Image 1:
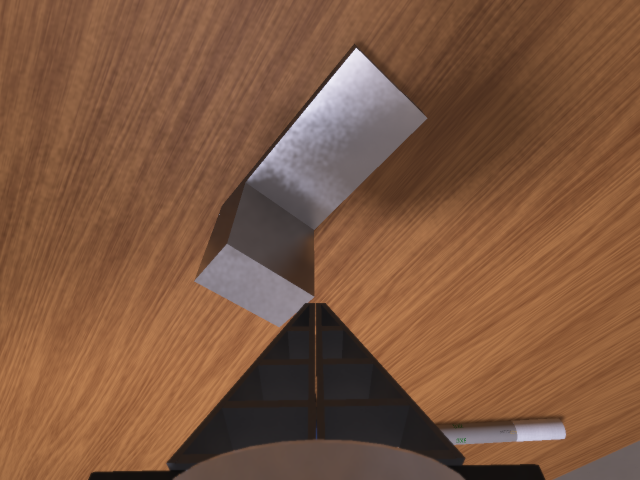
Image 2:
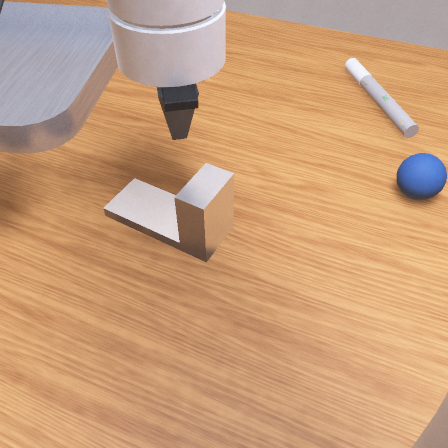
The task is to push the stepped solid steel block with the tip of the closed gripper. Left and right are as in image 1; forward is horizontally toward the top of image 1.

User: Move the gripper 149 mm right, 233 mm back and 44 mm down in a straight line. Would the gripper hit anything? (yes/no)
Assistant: no
